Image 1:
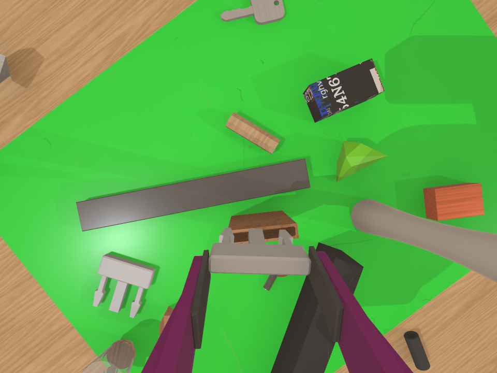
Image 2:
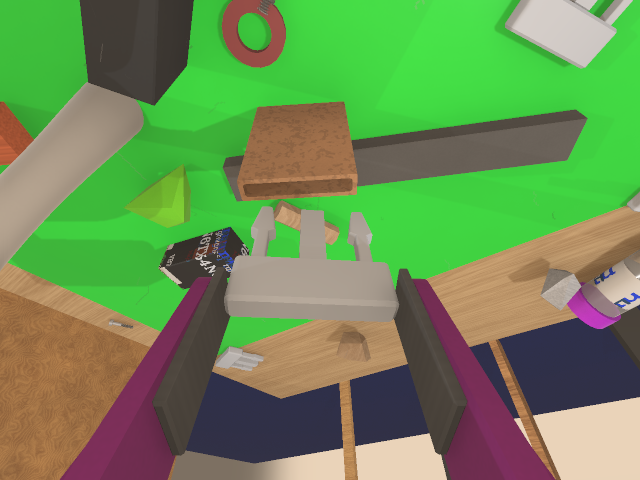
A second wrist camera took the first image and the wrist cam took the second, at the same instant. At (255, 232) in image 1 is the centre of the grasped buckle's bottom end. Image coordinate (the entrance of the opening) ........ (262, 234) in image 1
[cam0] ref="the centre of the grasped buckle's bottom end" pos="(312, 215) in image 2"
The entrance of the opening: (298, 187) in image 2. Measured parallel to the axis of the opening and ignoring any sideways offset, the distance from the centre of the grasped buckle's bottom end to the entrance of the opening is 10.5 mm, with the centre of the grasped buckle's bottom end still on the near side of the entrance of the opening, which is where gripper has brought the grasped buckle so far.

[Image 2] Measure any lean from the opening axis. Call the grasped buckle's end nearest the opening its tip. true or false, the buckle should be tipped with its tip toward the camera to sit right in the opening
true
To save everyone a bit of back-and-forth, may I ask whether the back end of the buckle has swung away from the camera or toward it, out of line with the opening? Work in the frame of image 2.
Toward
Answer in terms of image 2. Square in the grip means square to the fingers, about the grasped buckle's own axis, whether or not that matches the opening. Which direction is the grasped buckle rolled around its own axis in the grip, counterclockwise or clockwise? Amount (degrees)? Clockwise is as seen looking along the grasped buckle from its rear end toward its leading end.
clockwise, 4°
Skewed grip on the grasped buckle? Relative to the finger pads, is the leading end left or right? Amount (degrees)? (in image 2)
left, 1°
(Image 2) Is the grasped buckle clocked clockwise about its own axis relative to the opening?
yes
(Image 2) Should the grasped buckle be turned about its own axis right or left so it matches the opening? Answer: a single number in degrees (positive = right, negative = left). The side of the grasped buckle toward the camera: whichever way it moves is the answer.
-8
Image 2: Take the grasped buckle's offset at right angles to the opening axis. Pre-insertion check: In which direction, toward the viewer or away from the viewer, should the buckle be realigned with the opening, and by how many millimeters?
Toward the viewer, 3.3 mm
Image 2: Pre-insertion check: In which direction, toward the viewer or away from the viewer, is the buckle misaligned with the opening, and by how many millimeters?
Away from the viewer, 3.3 mm
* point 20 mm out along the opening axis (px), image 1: (265, 242)
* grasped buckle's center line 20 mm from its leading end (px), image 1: (257, 246)
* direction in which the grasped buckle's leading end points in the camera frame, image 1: [-0.02, -0.17, 0.99]
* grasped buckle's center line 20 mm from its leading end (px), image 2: (312, 254)
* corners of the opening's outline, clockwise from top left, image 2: (242, 184), (352, 178), (352, 191), (245, 197)
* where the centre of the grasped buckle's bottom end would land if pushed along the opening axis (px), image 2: (311, 195)
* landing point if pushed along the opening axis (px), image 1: (254, 228)
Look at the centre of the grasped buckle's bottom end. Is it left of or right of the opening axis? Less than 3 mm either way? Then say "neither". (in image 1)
left
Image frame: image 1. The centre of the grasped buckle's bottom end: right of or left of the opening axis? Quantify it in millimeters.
left, 5.0 mm
